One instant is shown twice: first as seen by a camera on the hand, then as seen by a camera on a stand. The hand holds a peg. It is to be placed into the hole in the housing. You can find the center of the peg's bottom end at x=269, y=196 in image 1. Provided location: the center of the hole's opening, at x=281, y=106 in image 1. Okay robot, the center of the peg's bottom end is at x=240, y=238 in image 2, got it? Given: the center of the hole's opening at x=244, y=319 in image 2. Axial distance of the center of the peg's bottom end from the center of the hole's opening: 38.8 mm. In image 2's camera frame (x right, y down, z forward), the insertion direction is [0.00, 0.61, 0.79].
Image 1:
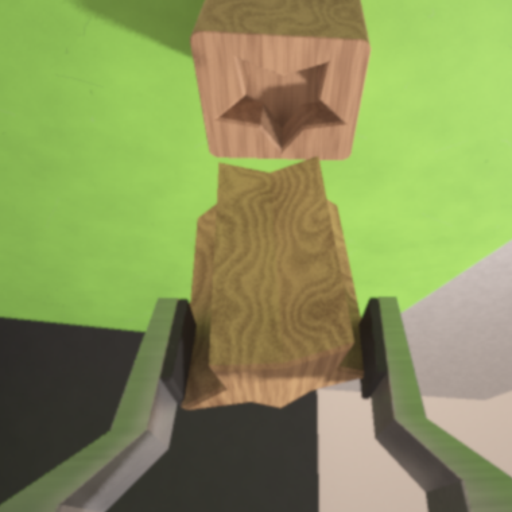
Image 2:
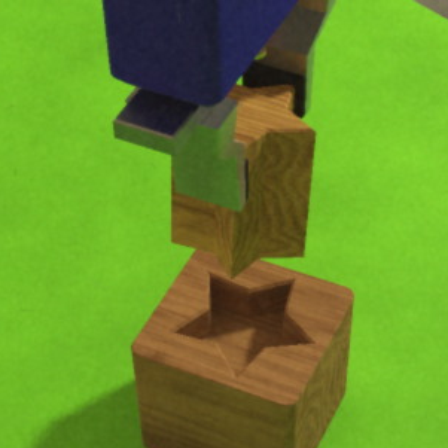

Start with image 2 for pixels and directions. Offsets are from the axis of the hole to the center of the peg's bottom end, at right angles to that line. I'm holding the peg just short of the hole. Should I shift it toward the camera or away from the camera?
I should shift it away from the camera.

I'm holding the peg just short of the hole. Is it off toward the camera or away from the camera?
It's off toward the camera.

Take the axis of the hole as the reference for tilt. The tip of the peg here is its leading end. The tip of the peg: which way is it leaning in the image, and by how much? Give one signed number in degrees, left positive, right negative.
3°

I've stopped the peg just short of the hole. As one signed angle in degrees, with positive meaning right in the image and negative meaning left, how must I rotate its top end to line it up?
-3°

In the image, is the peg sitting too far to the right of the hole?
No

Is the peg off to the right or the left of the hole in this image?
The left

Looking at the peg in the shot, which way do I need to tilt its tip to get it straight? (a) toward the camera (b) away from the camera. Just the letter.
b

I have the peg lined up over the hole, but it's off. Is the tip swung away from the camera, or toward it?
Toward the camera.

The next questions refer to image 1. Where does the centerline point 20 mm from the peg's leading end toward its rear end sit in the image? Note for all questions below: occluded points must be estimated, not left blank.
x=274, y=263

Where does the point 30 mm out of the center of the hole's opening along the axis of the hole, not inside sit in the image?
x=277, y=173

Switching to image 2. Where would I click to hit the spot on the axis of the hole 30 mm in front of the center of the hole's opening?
x=243, y=255

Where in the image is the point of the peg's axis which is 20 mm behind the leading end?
x=242, y=184

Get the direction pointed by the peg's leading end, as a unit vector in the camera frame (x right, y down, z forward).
[-0.05, 0.69, 0.72]

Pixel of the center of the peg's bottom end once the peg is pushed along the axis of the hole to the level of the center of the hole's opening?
x=241, y=322

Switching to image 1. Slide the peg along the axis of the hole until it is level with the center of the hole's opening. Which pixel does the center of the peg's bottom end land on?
x=277, y=105
